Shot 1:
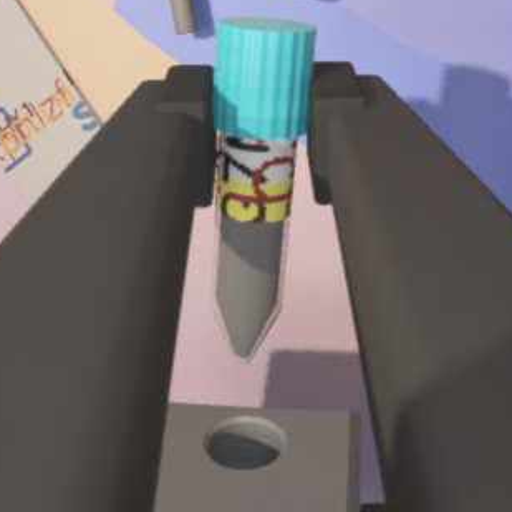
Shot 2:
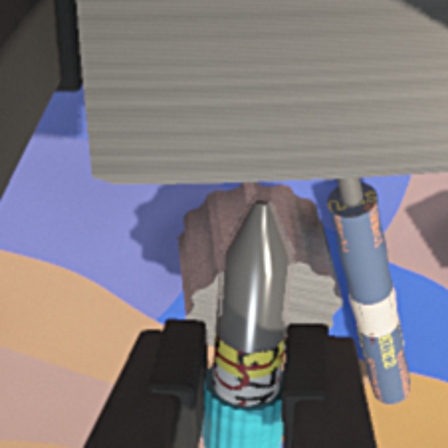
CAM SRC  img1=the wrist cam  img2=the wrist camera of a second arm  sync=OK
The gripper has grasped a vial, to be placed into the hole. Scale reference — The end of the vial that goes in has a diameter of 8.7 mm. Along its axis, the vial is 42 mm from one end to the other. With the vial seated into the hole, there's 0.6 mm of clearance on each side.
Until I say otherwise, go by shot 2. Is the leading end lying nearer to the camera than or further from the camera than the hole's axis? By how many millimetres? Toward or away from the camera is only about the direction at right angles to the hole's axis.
nearer, 0.5 mm
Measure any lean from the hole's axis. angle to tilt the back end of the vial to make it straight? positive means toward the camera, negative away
+5°
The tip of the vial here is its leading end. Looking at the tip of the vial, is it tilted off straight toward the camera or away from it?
Toward
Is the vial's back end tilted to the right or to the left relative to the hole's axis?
left
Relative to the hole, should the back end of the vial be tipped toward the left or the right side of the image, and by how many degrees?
Toward the right side, 5 degrees
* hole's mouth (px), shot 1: [244, 442]
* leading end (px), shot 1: [241, 359]
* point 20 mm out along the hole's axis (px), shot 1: [240, 319]
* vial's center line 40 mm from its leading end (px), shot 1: [265, 39]
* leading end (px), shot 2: [261, 199]
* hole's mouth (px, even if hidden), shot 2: [260, 82]
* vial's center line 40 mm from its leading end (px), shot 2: [242, 429]
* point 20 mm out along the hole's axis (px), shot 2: [263, 238]
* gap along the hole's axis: 14.3 mm
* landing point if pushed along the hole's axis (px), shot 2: [259, 84]
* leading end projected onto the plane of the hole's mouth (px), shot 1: [245, 444]
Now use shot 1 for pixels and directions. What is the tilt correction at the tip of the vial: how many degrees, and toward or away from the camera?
5° away from the camera
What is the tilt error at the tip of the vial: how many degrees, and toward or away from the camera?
5° toward the camera
